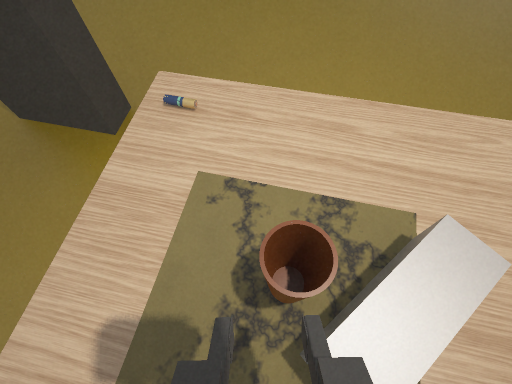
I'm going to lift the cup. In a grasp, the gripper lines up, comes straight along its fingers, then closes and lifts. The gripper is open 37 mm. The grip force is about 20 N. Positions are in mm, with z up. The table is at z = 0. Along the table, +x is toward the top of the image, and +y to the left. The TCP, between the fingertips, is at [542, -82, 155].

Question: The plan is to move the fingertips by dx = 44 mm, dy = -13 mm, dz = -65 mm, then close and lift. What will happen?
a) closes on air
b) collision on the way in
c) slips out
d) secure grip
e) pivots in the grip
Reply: b
